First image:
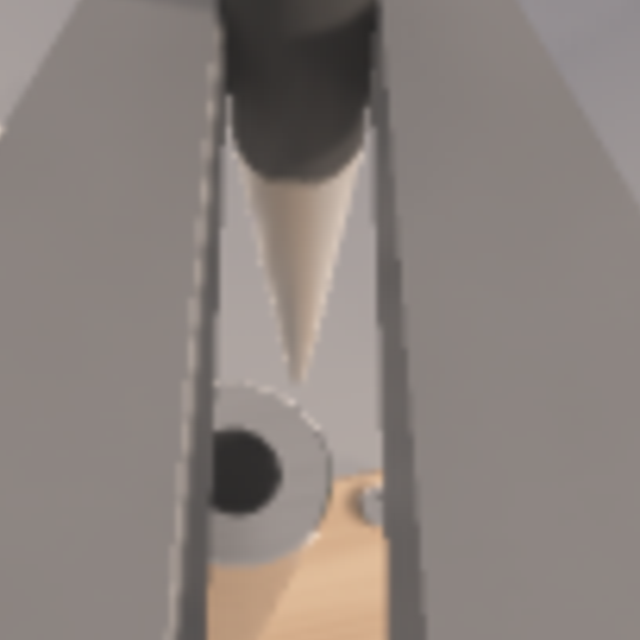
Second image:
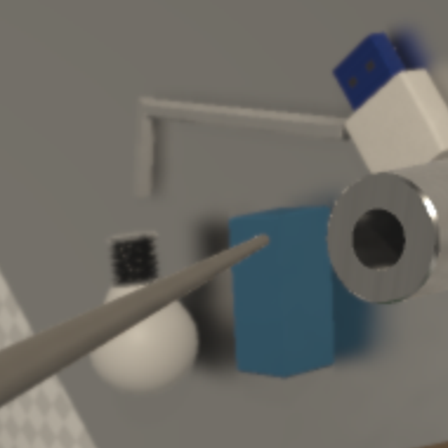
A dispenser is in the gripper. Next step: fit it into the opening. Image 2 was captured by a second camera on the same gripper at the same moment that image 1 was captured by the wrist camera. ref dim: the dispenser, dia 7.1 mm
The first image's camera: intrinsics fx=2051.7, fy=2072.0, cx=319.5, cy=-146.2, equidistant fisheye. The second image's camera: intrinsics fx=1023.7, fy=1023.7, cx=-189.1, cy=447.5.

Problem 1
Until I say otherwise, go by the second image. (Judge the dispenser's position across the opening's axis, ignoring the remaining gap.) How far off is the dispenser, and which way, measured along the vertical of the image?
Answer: 3 mm toward the top
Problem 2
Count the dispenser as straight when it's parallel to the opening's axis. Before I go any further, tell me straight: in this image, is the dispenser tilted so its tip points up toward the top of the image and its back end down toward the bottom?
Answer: Yes
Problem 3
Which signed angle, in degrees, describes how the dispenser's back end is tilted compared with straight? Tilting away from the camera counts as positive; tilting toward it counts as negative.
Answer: -2°
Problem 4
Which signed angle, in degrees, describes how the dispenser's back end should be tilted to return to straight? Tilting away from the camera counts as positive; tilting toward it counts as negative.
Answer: +2°
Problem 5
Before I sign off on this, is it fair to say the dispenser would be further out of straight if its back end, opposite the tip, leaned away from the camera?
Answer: No
